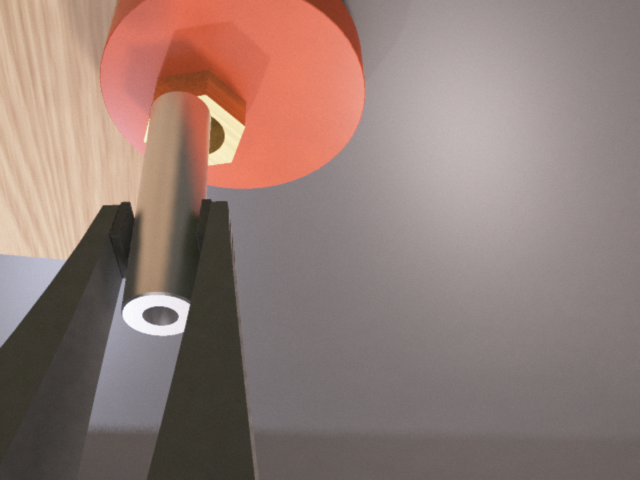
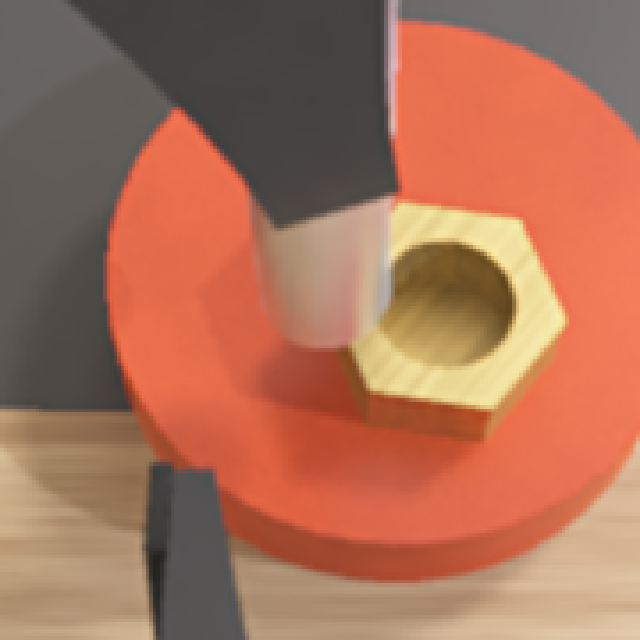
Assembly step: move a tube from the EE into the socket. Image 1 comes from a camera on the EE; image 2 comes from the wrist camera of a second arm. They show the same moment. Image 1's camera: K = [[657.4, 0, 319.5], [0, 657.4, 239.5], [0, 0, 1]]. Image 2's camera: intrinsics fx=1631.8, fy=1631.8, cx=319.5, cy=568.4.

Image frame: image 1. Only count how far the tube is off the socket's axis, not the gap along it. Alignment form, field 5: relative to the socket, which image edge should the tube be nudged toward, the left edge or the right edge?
Right edge
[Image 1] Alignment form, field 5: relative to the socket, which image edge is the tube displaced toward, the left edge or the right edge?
Left edge
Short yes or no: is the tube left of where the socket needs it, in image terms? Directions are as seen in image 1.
Yes
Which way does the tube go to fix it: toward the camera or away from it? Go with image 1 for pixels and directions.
Away from the camera, 17.4 mm.
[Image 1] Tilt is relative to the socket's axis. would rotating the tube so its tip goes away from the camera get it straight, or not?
no
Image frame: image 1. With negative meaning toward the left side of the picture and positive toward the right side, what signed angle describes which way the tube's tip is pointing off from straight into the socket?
-1.7°
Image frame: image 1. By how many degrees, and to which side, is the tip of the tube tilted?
1.7° to the left
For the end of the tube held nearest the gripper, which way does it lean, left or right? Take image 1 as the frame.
right
